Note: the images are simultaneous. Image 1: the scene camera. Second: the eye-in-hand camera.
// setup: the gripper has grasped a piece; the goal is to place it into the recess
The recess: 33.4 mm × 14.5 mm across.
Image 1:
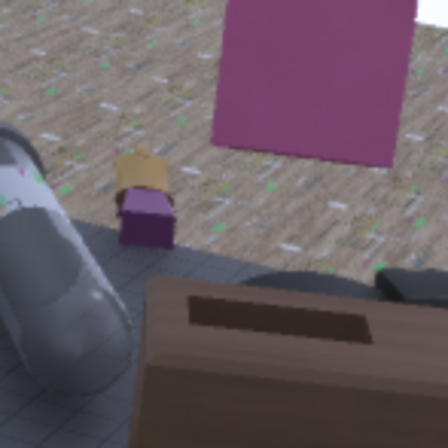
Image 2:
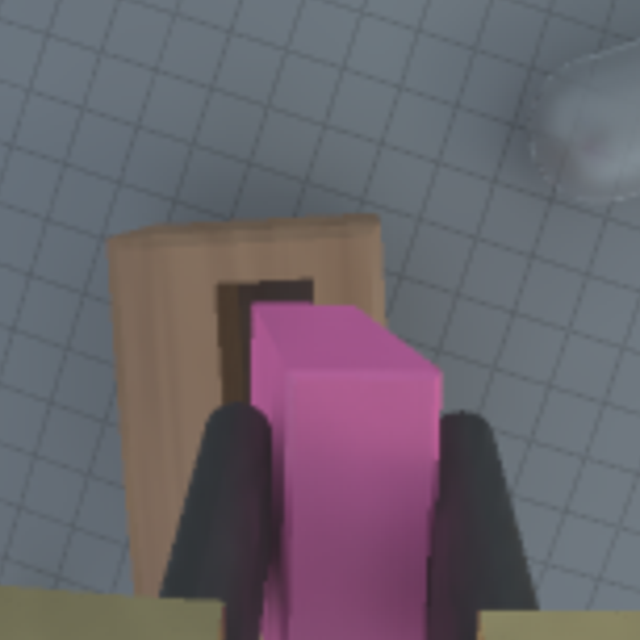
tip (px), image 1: (300, 153)
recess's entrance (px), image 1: (279, 319)
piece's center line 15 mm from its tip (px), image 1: (313, 62)
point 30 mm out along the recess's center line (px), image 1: (305, 153)
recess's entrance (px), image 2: (270, 393)
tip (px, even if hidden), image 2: (299, 427)
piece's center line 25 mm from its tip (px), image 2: (318, 468)
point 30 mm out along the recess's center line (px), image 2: (253, 433)
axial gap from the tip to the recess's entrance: 28.3 mm
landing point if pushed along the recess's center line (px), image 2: (309, 390)
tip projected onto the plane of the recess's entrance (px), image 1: (276, 308)
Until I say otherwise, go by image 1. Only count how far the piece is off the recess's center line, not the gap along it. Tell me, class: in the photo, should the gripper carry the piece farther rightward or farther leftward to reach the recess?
It should carry it farther rightward.
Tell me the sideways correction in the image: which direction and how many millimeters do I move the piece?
Right, 0.8 mm
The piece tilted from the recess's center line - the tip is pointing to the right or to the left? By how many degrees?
1° right
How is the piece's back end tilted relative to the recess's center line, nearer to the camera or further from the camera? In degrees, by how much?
7° further
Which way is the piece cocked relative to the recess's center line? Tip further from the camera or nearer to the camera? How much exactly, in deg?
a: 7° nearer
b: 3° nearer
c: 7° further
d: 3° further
a
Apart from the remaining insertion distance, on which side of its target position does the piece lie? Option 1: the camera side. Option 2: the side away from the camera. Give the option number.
2
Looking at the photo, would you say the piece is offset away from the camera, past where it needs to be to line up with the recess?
Yes
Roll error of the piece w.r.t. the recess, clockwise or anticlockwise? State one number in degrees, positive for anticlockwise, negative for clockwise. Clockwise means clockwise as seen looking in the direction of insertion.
-5
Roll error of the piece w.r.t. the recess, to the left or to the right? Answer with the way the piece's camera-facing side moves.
left
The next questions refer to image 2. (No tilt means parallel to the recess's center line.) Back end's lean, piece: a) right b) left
a
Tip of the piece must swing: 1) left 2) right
2
